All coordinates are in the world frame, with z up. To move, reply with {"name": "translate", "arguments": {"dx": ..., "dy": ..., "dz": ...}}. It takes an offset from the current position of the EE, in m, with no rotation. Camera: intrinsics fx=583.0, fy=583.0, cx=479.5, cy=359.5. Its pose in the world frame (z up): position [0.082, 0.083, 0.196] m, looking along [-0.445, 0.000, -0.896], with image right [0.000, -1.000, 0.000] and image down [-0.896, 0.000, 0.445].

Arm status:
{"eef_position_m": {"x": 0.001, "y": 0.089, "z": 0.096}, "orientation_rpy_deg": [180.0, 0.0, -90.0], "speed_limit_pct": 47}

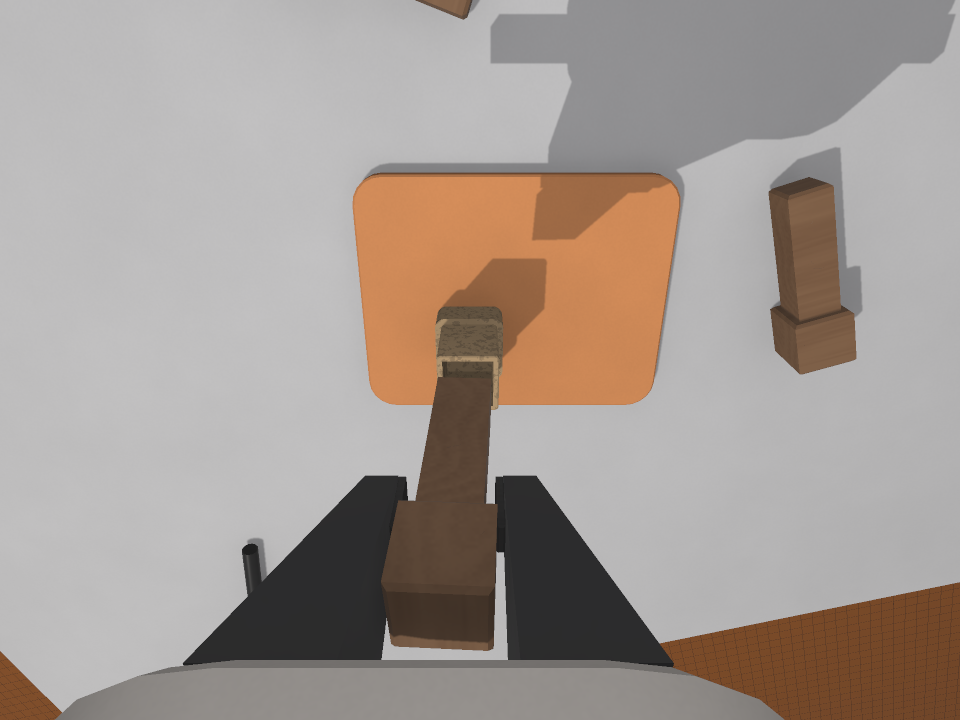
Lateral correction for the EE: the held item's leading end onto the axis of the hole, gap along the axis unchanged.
{"name": "translate", "arguments": {"dx": -0.009, "dy": 0.000, "dz": 0.000}}
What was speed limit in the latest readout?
47%
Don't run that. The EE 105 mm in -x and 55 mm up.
{"name": "translate", "arguments": {"dx": -0.105, "dy": 0.000, "dz": 0.055}}
